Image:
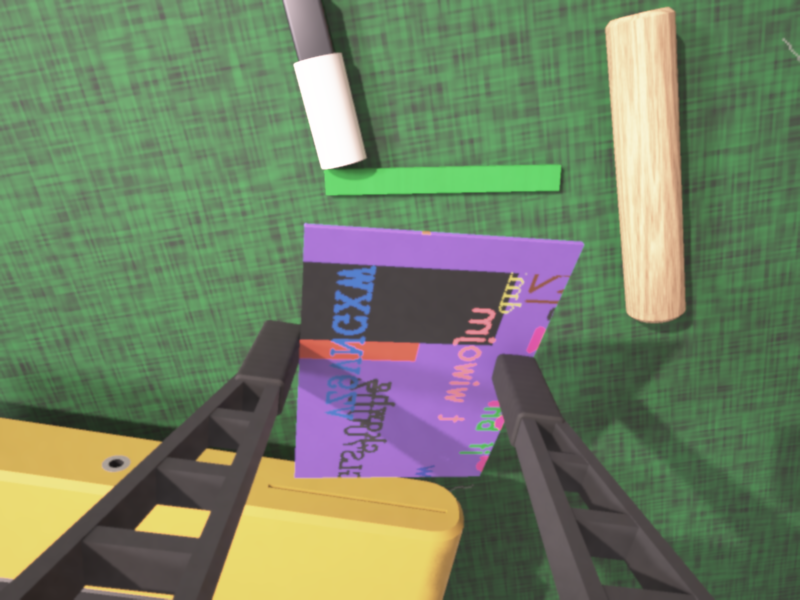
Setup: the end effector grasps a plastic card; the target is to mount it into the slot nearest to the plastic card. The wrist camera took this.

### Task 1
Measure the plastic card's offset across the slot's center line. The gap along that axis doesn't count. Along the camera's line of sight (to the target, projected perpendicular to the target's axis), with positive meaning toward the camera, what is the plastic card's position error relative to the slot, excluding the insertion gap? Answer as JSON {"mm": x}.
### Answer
{"mm": 2}
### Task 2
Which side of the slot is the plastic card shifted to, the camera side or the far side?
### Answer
The camera side, 2 mm.
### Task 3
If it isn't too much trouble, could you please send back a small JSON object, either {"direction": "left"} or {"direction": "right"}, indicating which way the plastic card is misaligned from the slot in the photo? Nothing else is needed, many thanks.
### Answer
{"direction": "right"}
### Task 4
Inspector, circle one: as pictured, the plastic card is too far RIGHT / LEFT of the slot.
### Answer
Right
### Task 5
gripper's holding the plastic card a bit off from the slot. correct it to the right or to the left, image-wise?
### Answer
to the left
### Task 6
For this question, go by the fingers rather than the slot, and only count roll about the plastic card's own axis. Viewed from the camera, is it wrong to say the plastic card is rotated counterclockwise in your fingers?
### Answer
No
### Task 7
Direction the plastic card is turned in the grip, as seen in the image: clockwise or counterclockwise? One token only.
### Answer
counterclockwise
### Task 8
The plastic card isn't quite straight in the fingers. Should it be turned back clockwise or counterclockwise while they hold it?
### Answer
It should be turned back clockwise, 8 degrees.
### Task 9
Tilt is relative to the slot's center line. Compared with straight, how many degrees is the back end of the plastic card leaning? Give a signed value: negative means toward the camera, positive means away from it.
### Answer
-21°
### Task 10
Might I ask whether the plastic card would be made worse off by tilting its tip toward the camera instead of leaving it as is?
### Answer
No
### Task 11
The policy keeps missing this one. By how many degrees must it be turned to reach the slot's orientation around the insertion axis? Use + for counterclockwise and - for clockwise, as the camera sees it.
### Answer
-8°
